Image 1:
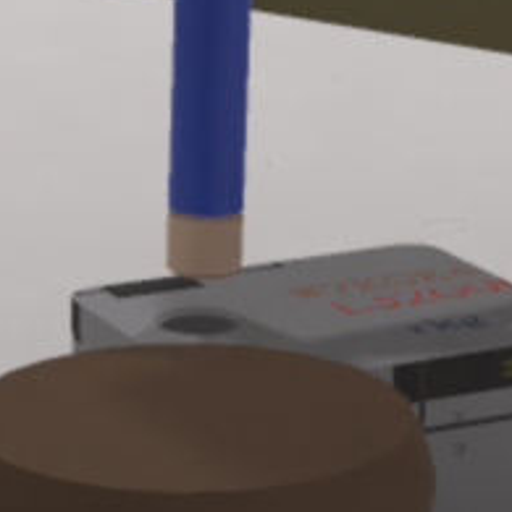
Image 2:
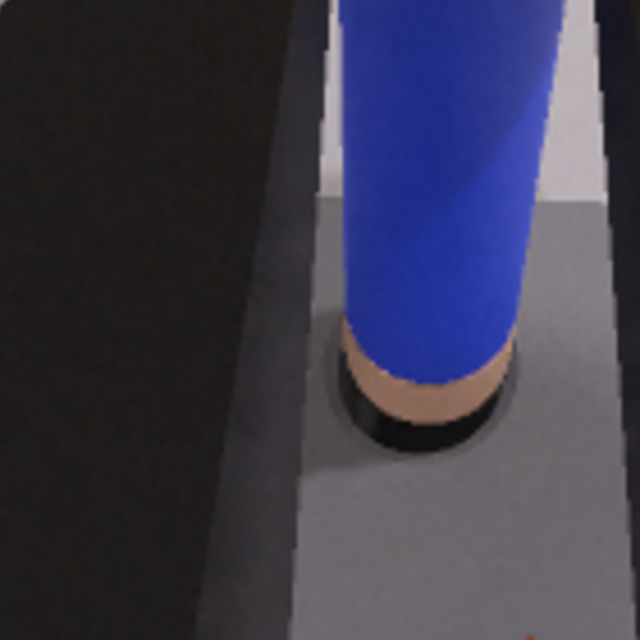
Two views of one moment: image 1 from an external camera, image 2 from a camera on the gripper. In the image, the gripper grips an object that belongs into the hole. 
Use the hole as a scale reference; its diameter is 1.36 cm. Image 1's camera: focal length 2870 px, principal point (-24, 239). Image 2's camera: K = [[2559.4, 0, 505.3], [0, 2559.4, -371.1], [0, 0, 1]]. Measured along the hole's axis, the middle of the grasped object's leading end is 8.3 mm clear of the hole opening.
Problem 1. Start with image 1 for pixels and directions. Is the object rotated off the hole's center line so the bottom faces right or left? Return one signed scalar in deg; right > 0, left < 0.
-2

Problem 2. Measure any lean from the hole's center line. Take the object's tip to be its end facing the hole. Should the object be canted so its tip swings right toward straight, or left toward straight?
Right

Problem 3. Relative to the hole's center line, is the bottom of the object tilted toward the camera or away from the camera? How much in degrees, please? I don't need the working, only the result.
Toward, 3°

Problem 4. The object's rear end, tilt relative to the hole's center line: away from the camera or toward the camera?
Away

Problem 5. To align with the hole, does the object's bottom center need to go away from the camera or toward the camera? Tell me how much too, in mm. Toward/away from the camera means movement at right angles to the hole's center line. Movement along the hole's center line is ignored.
Toward, 1.2 mm
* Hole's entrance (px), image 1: (199, 320)
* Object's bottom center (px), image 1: (203, 271)
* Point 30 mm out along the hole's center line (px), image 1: (198, 150)
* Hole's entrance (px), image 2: (420, 366)
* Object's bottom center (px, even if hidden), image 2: (428, 344)
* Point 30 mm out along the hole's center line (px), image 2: (414, 215)
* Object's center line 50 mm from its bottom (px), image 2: (445, 92)
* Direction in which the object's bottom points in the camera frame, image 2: [-0.05, 0.54, 0.84]
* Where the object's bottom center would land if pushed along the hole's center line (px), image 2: (429, 381)
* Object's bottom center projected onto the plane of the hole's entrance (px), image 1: (203, 318)

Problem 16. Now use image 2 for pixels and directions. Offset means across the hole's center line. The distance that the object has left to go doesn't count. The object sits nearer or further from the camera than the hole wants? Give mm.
Nearer, 1.3 mm.

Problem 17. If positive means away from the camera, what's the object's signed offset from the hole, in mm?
-1.3 mm
